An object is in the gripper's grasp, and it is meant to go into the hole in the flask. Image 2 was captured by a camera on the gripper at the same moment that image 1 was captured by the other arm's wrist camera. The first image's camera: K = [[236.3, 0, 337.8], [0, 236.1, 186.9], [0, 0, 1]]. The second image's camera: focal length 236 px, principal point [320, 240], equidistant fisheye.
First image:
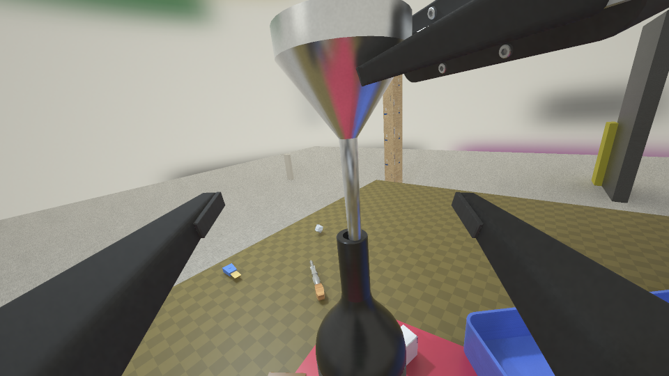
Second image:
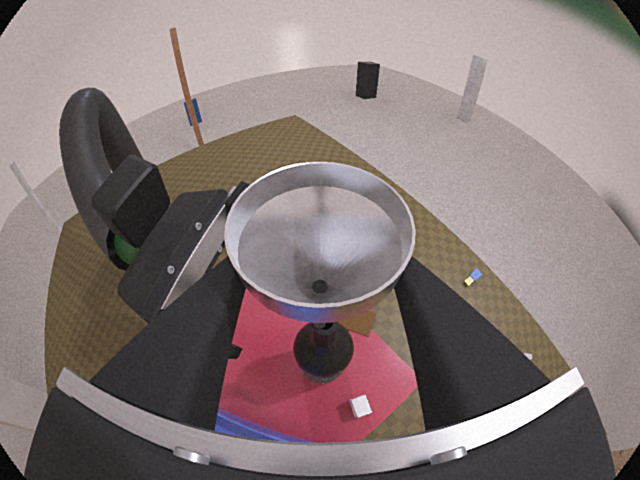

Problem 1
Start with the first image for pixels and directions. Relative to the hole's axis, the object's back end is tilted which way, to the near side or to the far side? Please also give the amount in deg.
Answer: 0°
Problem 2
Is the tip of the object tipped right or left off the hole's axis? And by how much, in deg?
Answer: 0°
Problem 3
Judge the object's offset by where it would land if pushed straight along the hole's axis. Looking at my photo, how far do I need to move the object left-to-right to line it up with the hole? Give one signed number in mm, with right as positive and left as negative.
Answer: -1.5 mm
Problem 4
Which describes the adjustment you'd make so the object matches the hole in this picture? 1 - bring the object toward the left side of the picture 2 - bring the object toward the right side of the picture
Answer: 1
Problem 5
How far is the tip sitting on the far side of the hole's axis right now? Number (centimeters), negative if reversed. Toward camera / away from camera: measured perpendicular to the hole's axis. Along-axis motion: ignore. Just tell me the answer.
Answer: -0.27
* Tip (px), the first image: [355, 237]
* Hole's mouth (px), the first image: [351, 235]
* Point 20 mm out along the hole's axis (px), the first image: [349, 196]
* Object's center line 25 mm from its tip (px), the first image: [351, 187]
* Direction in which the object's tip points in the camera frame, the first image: [0.08, 0.95, 0.31]
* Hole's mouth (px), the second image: [325, 322]
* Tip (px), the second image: [319, 323]
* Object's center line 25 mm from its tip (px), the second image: [319, 307]
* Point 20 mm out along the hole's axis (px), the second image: [326, 310]
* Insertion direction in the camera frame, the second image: [0.00, 0.62, 0.79]
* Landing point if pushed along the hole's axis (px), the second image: [319, 323]
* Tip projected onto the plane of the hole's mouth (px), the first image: [355, 237]
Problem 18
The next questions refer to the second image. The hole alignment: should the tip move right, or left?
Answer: Right
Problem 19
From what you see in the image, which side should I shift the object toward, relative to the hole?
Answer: The right
